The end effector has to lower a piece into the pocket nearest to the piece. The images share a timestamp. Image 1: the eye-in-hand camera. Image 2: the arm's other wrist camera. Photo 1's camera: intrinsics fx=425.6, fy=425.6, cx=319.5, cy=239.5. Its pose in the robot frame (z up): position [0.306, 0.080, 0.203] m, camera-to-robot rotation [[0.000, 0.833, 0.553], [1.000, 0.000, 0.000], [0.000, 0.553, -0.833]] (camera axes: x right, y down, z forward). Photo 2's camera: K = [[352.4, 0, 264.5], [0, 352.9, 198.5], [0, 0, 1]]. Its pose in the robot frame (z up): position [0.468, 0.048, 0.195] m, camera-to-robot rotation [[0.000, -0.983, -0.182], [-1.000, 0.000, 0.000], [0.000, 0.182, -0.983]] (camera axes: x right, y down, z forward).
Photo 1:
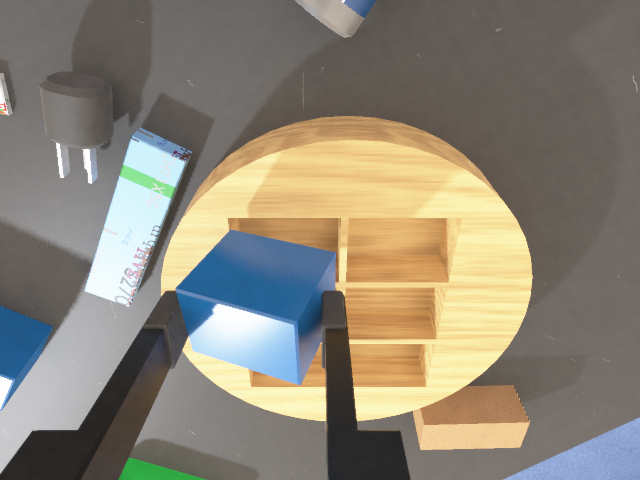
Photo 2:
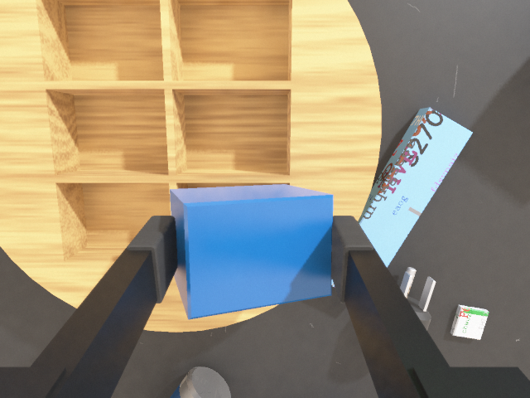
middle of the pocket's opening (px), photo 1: [286, 251]
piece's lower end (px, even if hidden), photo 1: [284, 270]
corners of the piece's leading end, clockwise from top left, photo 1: [233, 230], [334, 252], [333, 309], [242, 285]
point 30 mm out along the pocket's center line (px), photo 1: [281, 291]
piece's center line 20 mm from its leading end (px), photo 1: [265, 299]
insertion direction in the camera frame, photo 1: [0.00, -0.55, 0.83]
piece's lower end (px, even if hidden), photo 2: [230, 227]
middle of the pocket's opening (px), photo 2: [233, 222]
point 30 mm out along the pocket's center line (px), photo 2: [227, 242]
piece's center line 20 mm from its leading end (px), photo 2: [244, 237]
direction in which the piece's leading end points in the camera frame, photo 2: [-0.35, -0.12, 0.93]
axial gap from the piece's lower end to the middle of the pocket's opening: 13 mm
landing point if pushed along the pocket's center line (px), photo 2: [233, 220]
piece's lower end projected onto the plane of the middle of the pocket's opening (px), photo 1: [286, 253]
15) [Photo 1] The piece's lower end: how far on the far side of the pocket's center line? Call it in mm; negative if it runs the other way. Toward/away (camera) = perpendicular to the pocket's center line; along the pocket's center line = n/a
1
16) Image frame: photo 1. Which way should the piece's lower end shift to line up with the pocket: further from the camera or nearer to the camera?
nearer
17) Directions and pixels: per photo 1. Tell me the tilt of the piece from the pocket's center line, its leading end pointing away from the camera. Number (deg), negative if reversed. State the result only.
-6
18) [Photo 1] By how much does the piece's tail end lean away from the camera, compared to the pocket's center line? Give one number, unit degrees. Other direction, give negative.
6
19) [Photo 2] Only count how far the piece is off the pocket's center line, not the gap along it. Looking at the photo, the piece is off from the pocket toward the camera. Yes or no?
Yes
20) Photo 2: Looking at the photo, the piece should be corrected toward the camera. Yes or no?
No
